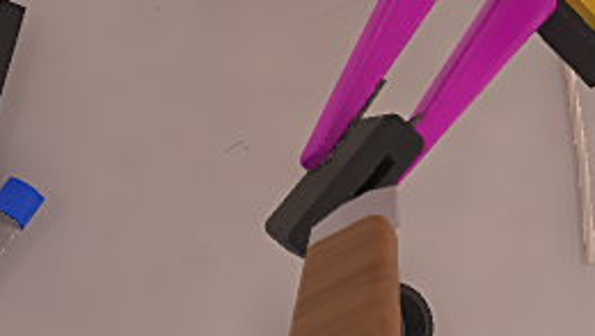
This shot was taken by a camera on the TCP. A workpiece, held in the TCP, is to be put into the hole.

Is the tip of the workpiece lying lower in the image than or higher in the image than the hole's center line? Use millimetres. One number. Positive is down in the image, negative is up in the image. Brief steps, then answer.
Tip at x=356, y=200, hole at x=363, y=192
Gap along the axis ≈ 16.5 mm
Pushed straight in, it lands at x=341, y=197
Its miss has a component of 4.9 px down in the image
Scale that way ≈ 3.88 px/mm
Offset = 4.9 / 3.88 = 1.3 mm
So: 1.3

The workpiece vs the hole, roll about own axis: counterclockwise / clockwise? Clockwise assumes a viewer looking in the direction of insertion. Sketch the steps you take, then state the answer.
Across its tip, its midline runs from x=342, y=207 to x=370, y=193
Matched to the hole, that would run from x=345, y=211 to x=367, y=189
So it's rolled about 19° clockwise
So: Clockwise

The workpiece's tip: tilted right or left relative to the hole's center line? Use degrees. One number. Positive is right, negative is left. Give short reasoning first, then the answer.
Tip at x=356, y=200
50 mm back along its center line: x=348, y=279
If it were straight, that would be at x=417, y=210
The difference has a component of 64.3 px left
At about 4.99 px/mm, that's 64.3 / 4.99 = 12.9 mm
Its back end leans asin(12.9 / 50) = 15° that way, so its tip points right
So: 15

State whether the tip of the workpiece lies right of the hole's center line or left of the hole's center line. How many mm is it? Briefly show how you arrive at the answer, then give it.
Tip at x=356, y=200, hole at x=363, y=192
Gap along the axis ≈ 16.5 mm
Pushed straight in, it lands at x=341, y=197
Its miss has a component of 22.6 px left
Scale that way ≈ 3.78 px/mm
Offset = 22.6 / 3.78 = 6.0 mm
So: Left, 6.0 mm

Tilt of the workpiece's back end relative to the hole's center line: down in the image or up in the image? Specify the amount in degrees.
Down, 16°

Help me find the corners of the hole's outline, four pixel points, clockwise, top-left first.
x=387, y=154, x=395, y=162, x=340, y=230, x=331, y=223

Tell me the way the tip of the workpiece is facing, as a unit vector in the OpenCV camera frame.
[-0.05, -0.40, 0.92]

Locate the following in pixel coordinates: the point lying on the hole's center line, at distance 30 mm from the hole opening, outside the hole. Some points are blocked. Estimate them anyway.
x=395, y=196

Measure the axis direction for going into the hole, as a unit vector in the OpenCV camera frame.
[-0.32, -0.13, 0.94]

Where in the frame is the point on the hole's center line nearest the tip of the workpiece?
x=380, y=194

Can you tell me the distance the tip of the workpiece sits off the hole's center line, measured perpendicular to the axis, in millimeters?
6.1 mm
